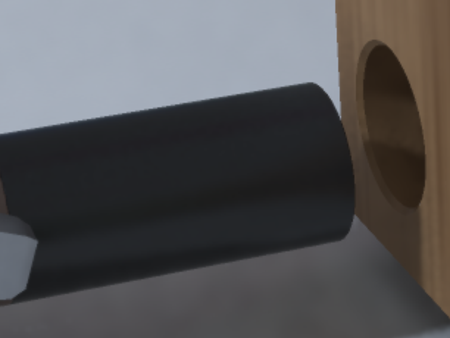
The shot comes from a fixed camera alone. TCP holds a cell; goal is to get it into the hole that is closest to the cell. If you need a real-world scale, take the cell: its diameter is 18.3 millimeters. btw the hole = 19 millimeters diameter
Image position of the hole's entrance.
(389, 127)
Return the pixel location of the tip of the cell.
(326, 160)
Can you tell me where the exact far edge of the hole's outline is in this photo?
(362, 132)
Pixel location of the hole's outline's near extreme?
(418, 120)
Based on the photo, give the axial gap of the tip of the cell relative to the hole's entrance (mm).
7.9 mm
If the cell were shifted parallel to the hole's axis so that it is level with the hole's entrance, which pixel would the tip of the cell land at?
(390, 148)
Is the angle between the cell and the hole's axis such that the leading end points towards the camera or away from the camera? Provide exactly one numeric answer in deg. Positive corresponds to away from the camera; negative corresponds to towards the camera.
1
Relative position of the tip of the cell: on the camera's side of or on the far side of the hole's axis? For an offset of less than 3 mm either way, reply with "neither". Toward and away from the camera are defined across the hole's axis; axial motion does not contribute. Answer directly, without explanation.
neither
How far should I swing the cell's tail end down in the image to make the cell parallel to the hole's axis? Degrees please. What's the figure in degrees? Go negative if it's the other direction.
1
